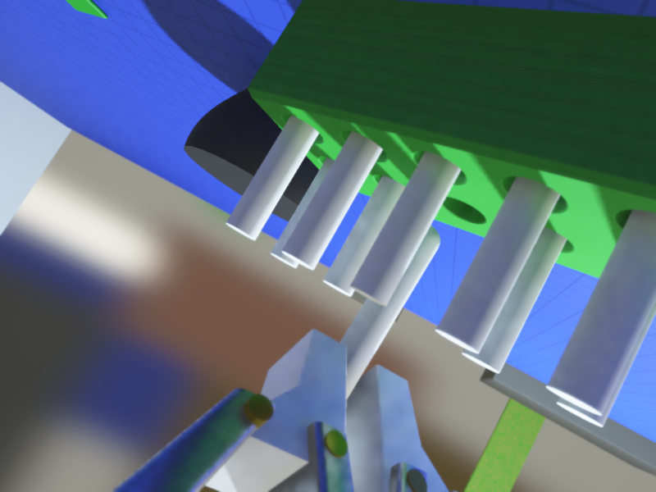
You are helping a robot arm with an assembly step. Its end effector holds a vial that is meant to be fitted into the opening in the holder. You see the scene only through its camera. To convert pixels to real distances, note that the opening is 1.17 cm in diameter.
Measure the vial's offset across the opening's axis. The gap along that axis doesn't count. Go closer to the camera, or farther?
Closer.
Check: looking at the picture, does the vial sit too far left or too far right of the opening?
Too far left
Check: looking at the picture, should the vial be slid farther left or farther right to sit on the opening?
Farther right
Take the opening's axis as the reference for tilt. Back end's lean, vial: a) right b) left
b
